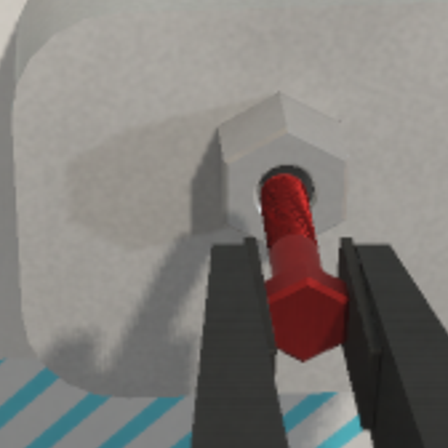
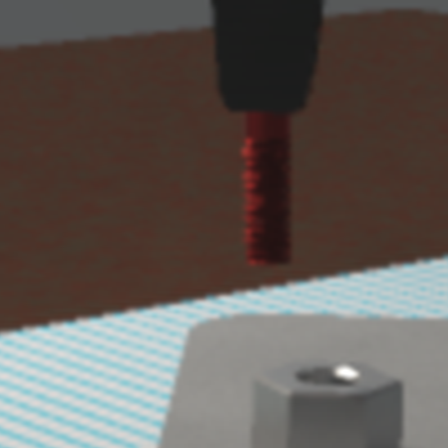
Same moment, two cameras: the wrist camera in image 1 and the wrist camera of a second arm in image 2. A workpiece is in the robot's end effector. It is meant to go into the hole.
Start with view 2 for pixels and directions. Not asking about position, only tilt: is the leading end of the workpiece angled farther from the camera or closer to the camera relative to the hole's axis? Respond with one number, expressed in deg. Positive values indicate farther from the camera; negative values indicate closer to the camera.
1
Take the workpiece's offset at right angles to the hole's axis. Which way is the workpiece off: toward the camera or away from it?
Toward the camera, 1 mm.
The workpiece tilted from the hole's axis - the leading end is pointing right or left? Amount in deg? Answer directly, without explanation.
2° right
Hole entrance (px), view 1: (285, 192)
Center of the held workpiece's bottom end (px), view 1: (283, 194)
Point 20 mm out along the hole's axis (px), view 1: (311, 310)
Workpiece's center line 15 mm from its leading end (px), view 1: (298, 282)
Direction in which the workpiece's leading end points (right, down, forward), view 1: [0.02, -0.48, 0.88]
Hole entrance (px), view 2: (328, 376)
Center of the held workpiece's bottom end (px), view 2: (268, 260)
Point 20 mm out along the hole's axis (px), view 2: (335, 146)
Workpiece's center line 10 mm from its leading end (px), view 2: (267, 144)
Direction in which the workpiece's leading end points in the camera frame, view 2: [0.03, 0.98, 0.19]
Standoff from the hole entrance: 10 mm
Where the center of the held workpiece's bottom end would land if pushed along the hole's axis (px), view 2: (265, 378)
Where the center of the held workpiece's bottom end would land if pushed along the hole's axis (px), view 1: (271, 139)
